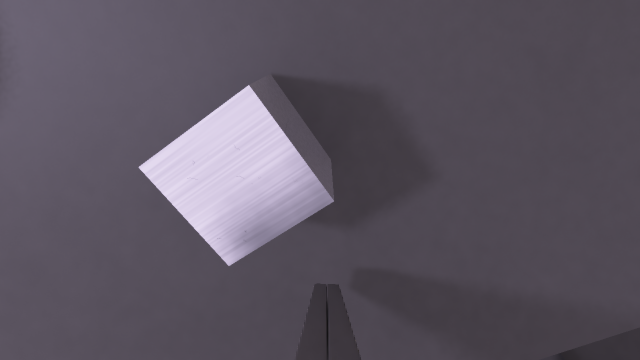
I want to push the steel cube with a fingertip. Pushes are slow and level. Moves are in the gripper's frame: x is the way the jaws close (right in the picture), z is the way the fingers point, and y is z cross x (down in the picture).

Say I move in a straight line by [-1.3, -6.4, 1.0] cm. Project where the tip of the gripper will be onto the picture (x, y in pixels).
[294, 138]

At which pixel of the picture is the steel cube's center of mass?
[251, 162]

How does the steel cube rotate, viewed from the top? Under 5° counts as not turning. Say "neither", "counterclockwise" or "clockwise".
counterclockwise

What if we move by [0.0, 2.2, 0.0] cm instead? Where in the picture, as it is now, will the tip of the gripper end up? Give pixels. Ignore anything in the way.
[324, 327]
